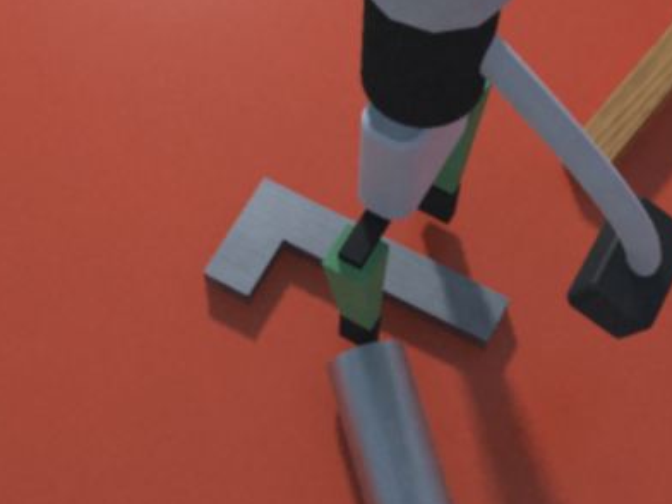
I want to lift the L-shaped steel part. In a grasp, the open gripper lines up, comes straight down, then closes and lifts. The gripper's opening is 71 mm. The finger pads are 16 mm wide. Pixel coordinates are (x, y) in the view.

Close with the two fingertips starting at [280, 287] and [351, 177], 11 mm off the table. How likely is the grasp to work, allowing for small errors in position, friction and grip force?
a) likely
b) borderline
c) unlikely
b
